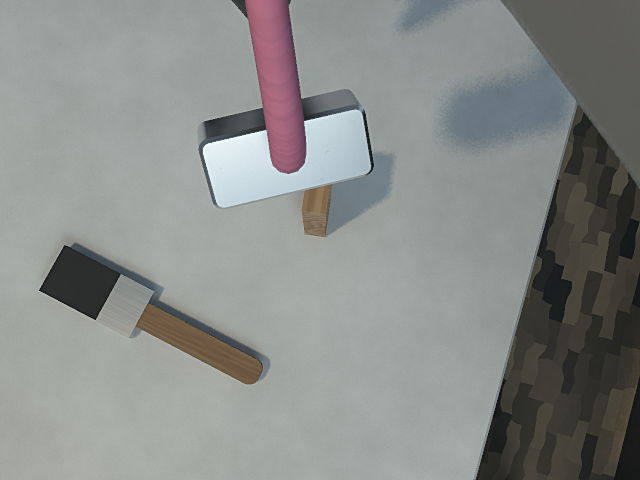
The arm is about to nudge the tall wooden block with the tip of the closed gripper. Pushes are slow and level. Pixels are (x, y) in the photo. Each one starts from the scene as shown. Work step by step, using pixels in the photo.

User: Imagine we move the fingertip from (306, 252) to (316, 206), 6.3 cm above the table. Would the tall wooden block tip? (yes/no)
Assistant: Center of mass: (317, 204)
The push is 6.3 cm up, and the edge of the base is 1.4 cm past the center of mass.
Tipping takes table friction over about 0.2, and most tables have more.
Answer: yes

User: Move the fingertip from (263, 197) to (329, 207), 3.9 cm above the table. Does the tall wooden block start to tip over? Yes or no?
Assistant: Center of mass: (317, 204)
The push is 3.9 cm up, and the edge of the base is 0.7 cm past the center of mass.
Tipping takes table friction over about 0.2, and most tables have more.
Answer: Yes
